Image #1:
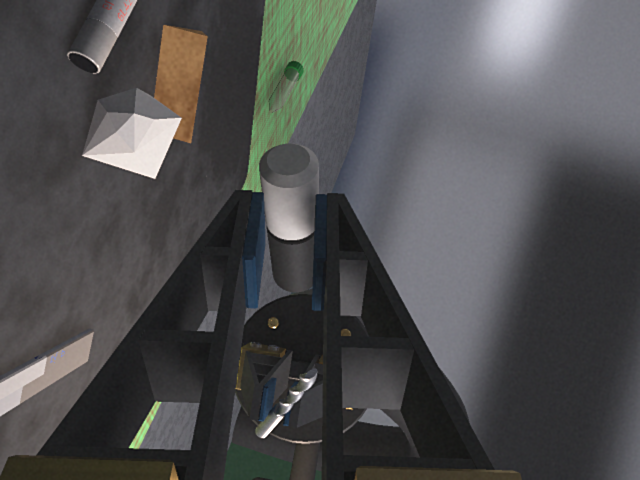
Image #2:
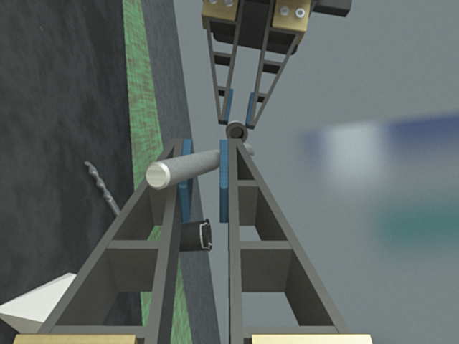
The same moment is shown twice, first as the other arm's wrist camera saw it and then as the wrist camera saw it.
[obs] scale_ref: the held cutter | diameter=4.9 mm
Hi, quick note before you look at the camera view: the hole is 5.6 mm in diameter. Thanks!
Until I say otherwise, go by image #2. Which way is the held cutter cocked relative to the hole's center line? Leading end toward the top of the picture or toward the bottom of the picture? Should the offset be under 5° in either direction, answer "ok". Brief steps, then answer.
Leading end at [249, 149]
50 mm back along its center line: [189, 166]
If it were straight, that would be at [264, 172]
The difference has a component of 4.7 px toward the top of the picture
At about 4.79 px/mm, that's 4.7 / 4.79 = 1.0 mm
Its back end leans asin(1.0 / 50) = 1° that way, so its leading end points toward the bottom of the picture
=> ok
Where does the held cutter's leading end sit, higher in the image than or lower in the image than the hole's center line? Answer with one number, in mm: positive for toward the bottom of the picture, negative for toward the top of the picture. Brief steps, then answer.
Leading end at [249, 149], hole at [237, 133]
Gap along the axis ≈ 58.0 mm
Pushed straight in, it lands at [241, 137]
Its miss has a component of 3.5 px toward the bottom of the picture
Scale that way ≈ 2.19 px/mm
Offset = 3.5 / 2.19 = 1.6 mm
=> 1.6
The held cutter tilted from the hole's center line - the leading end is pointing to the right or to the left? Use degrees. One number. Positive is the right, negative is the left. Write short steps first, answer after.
Leading end at [249, 149]
50 mm back along its center line: [189, 166]
If it were straight, that would be at [264, 172]
The difference has a component of 75.2 px to the left
At about 4.85 px/mm, that's 75.2 / 4.85 = 15.5 mm
Its back end leans asin(15.5 / 50) = 18° that way, so its leading end points to the right
=> 18
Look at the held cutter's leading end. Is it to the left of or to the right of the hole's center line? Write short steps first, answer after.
Leading end at [249, 149], hole at [237, 133]
Gap along the axis ≈ 58.0 mm
Pushed straight in, it lands at [241, 137]
Its miss has a component of 4.3 px to the right
Scale that way ≈ 2.19 px/mm
Offset = 4.3 / 2.19 = 2.0 mm
=> Right
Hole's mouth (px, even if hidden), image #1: [296, 272]
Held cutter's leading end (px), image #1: [311, 374]
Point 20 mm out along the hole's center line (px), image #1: [299, 316]
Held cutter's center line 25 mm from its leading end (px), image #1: [288, 399]
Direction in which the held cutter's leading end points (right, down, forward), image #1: [0.30, -0.52, -0.80]
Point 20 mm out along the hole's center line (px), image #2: [238, 136]
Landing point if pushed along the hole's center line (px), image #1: [306, 267]
